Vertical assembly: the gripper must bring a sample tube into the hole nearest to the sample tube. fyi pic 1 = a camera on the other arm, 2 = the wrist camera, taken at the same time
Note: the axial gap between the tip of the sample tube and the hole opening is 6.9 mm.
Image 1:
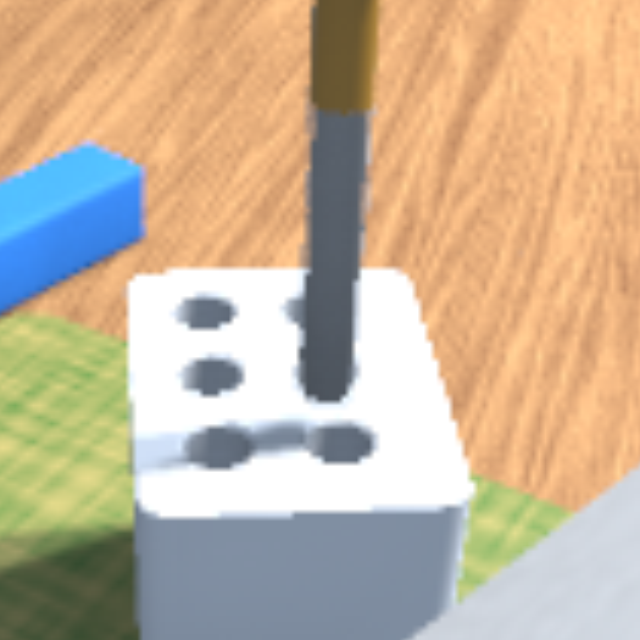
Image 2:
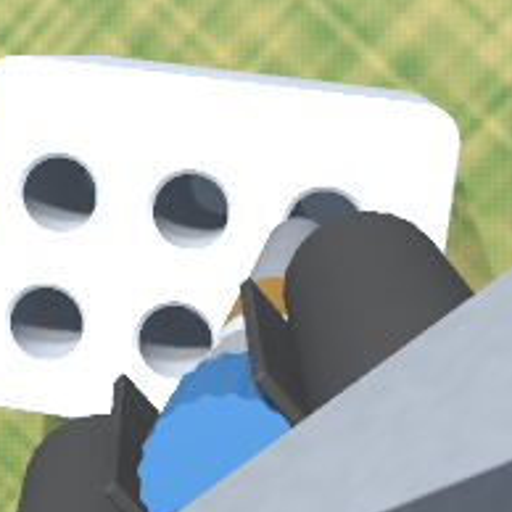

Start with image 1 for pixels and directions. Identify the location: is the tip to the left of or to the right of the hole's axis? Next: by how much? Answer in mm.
3 mm left
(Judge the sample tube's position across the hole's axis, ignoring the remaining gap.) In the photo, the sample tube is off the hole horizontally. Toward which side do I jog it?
The right side
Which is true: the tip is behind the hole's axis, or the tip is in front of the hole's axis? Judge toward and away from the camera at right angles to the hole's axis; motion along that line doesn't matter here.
behind
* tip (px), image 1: (325, 393)
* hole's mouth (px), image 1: (339, 439)
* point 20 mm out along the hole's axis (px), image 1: (346, 336)
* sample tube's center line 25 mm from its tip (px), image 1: (333, 260)
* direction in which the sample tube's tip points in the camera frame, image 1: [0.00, 0.76, 0.64]
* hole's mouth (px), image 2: (324, 230)
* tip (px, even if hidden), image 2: (298, 249)
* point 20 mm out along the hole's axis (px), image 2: (320, 250)
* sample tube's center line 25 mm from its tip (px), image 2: (289, 278)
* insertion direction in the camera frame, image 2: [0.13, -0.14, 0.98]
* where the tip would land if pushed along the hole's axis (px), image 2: (300, 242)
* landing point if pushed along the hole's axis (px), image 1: (323, 428)
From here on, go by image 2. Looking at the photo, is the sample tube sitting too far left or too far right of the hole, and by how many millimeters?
Too far left, 3 mm
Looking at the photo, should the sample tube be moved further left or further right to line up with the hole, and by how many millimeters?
Further right, 3 mm
